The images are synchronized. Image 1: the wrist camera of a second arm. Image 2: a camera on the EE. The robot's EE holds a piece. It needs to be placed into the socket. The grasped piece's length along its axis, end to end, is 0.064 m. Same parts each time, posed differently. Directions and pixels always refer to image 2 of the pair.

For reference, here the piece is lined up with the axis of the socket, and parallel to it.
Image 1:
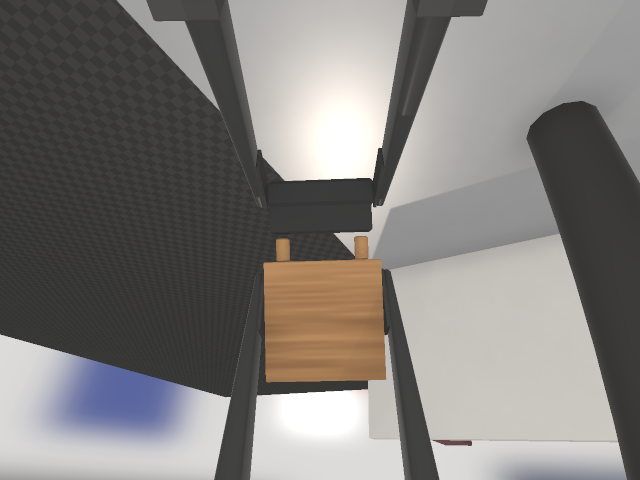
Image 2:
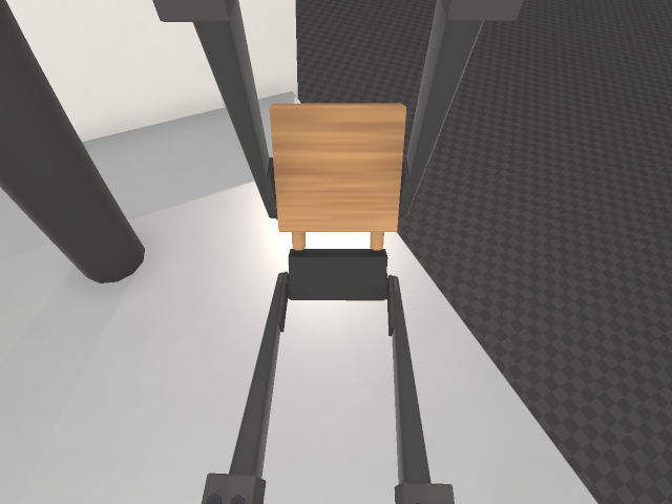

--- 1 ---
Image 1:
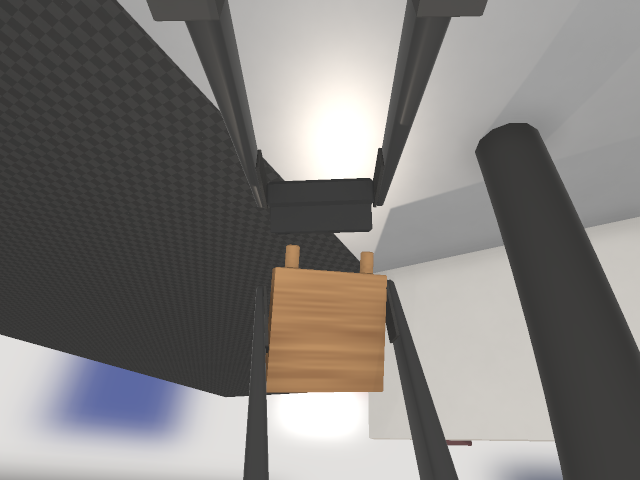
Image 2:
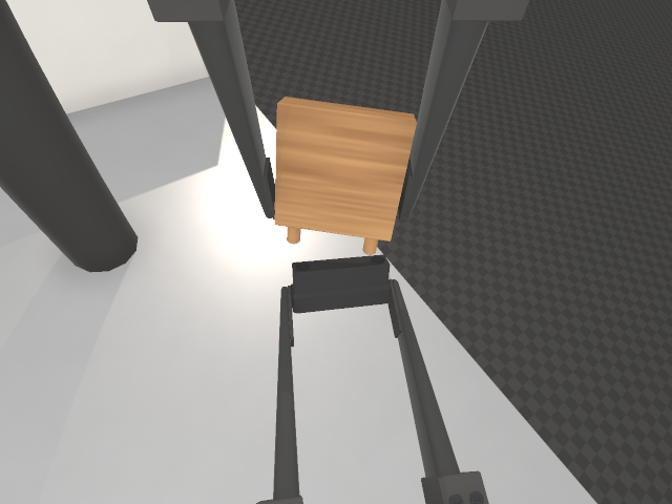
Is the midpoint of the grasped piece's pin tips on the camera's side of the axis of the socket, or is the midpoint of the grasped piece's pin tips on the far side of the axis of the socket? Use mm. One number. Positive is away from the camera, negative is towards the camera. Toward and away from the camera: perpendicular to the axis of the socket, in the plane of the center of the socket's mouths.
2.8

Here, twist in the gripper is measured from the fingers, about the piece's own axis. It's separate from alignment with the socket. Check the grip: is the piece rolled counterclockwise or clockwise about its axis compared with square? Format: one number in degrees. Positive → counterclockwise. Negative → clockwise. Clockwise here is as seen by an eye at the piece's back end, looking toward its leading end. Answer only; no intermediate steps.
-5.1

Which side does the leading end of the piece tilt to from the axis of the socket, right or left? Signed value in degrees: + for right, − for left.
-5.7

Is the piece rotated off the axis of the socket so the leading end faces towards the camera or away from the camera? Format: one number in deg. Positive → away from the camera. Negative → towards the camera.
3.0

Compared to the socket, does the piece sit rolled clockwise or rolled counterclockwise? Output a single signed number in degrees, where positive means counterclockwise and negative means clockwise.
-15.6
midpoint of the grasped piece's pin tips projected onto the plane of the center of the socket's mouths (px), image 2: (331, 260)
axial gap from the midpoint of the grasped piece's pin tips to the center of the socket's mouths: 7.7 mm

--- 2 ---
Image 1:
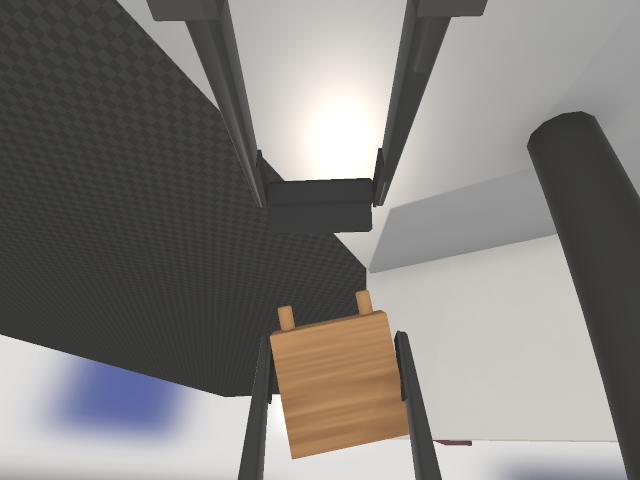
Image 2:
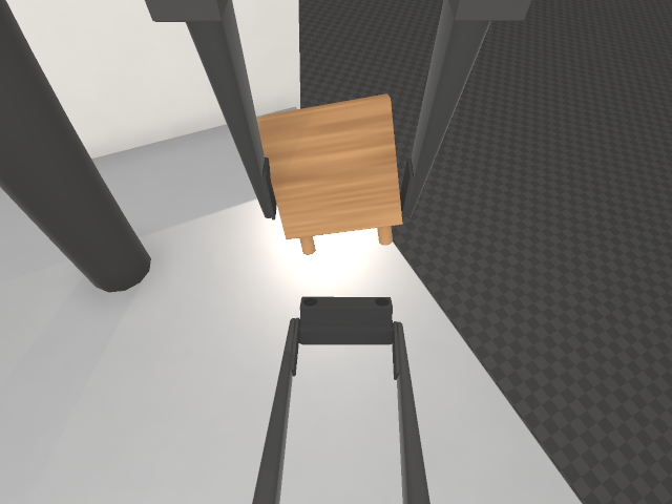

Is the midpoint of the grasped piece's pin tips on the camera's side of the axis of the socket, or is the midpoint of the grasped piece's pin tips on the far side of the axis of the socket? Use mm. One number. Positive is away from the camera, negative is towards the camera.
0.0

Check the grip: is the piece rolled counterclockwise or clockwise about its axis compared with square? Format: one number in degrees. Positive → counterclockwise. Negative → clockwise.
-2.8

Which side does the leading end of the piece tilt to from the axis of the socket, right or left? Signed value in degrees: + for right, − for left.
9.5

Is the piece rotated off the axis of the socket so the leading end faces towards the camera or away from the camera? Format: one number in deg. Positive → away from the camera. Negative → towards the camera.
1.1

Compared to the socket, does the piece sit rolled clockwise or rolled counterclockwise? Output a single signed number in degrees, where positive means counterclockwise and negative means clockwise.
-2.8
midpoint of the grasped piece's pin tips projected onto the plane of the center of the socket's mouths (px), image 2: (346, 301)
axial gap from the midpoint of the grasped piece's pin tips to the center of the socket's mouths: 30.9 mm

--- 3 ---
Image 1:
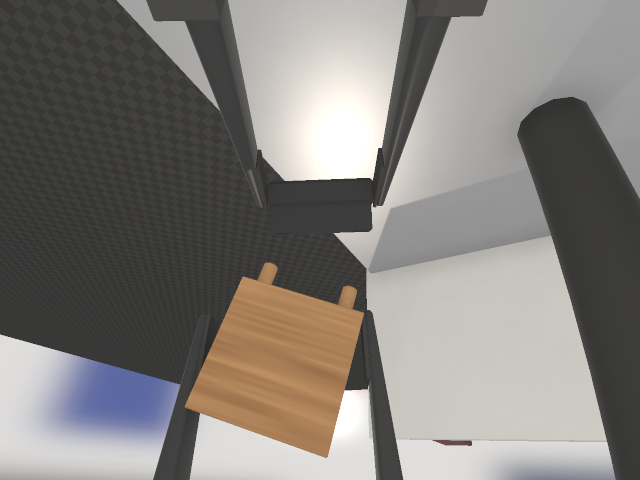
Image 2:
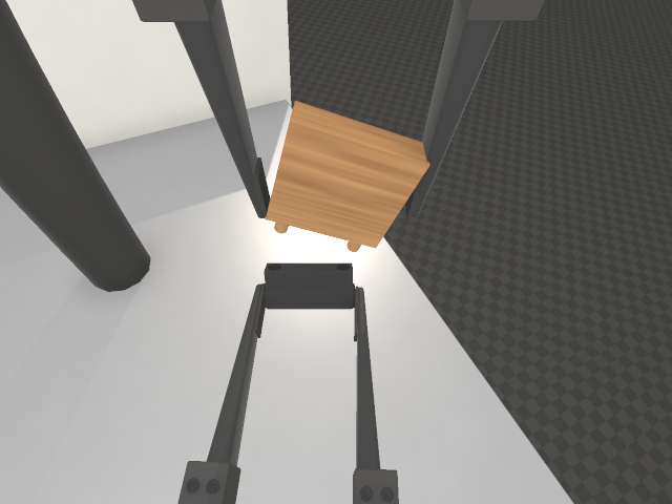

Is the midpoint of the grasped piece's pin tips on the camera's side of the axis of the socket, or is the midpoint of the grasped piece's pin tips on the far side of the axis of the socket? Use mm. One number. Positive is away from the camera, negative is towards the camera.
-8.4

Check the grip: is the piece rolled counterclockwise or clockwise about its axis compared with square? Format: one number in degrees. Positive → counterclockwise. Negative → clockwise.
-4.1

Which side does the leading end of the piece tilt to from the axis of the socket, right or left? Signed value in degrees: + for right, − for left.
-15.8

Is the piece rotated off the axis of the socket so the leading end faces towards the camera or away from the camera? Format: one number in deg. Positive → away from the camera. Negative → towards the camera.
27.2

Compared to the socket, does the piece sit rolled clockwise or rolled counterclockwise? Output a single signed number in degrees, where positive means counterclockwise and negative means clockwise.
0.0
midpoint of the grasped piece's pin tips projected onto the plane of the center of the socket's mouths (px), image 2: (318, 274)
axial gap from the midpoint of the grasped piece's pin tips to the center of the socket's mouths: 20.3 mm

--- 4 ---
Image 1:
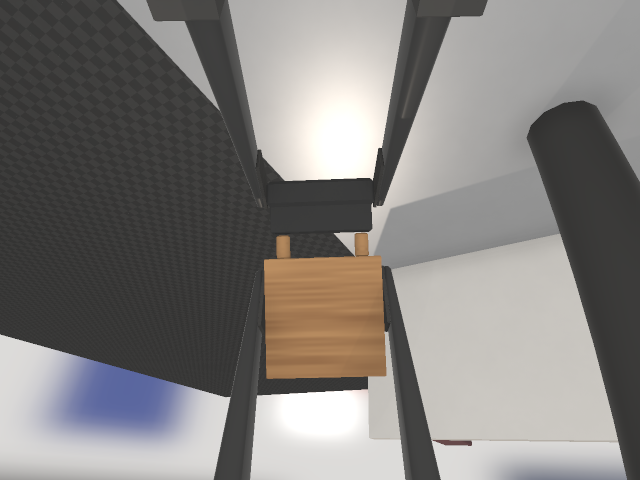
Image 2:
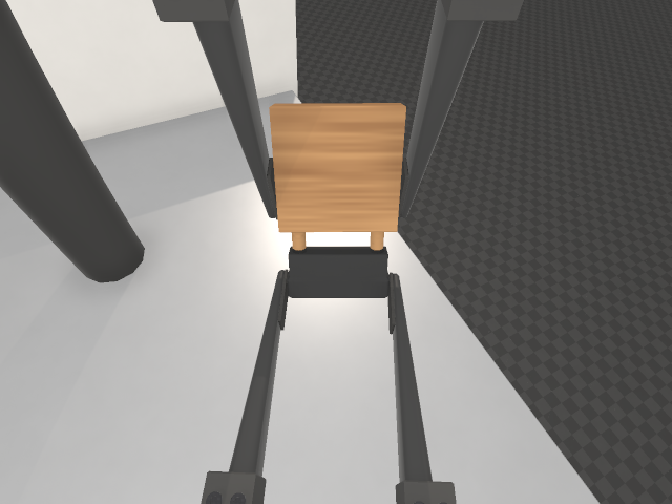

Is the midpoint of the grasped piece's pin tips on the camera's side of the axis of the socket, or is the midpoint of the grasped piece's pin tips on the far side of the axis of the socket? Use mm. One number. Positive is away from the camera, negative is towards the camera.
0.3

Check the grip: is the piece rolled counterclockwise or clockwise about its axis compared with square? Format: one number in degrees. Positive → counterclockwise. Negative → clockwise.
0.0

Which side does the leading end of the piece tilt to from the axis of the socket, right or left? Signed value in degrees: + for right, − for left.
0.1

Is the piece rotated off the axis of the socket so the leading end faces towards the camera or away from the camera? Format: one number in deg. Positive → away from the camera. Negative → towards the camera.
0.1

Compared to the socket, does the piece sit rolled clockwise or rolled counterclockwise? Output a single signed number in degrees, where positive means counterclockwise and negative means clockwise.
0.0
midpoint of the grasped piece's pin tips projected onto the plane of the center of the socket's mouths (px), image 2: (337, 250)
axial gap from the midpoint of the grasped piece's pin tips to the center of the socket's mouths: 1.0 mm

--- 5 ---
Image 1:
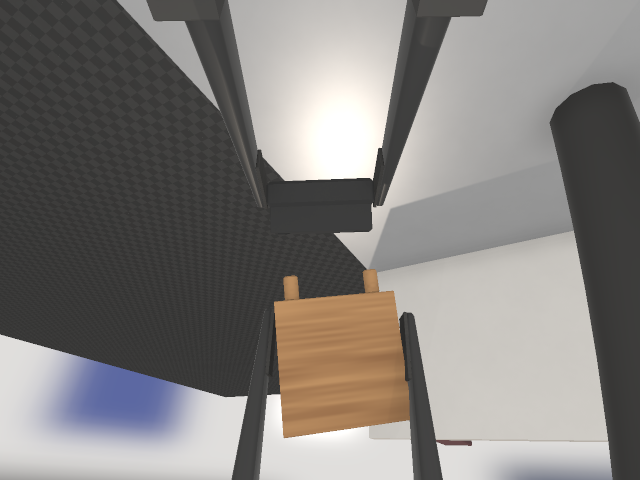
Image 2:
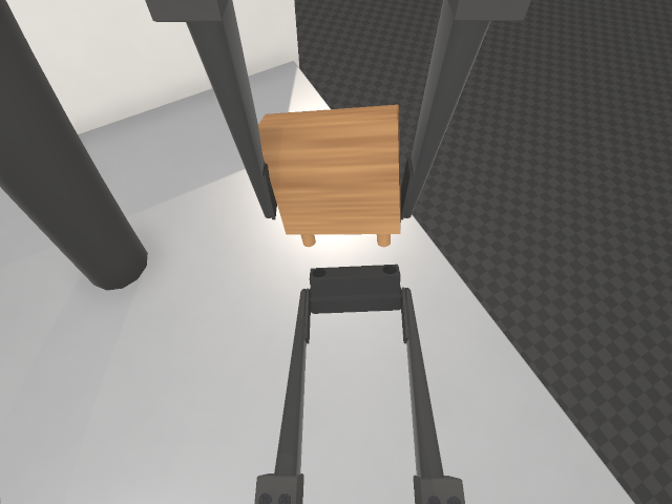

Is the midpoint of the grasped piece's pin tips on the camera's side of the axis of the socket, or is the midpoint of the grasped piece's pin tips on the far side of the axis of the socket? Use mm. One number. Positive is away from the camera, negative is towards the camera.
-3.0

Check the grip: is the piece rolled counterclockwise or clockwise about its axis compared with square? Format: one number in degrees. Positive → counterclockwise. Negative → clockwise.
-8.3

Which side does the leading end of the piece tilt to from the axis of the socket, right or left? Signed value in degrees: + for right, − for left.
4.3

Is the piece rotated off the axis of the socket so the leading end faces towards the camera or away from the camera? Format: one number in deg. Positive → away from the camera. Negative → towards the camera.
9.4

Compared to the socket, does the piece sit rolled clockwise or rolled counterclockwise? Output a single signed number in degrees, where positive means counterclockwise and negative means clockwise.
-9.4
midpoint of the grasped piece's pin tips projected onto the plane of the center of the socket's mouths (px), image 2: (347, 275)
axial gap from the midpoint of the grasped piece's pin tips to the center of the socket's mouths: 19.2 mm
